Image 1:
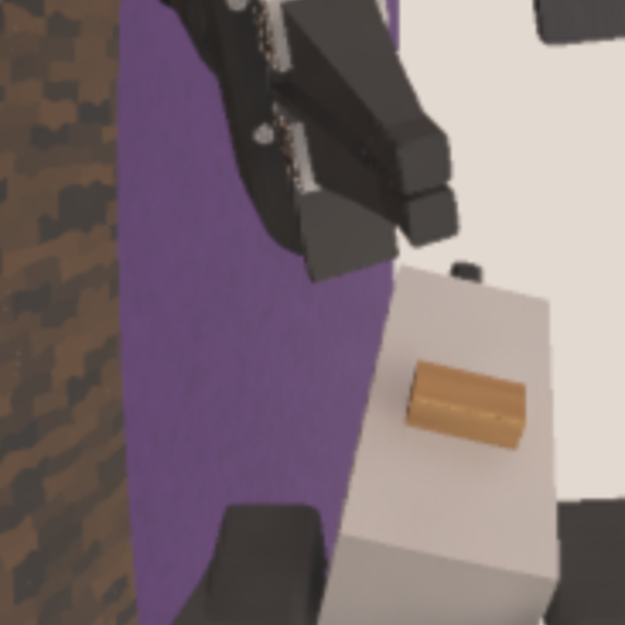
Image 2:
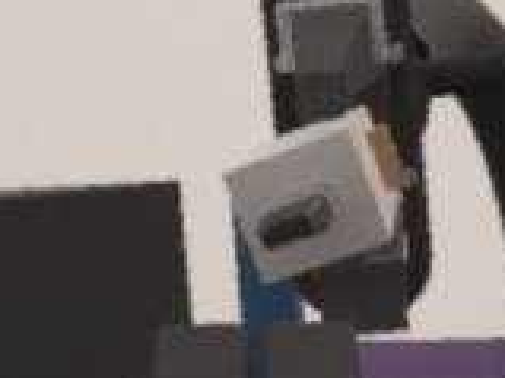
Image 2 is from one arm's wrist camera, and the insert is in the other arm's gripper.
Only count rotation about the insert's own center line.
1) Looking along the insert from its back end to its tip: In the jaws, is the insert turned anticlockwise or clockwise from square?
Clockwise
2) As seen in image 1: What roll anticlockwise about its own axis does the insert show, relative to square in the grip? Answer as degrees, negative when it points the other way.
-15
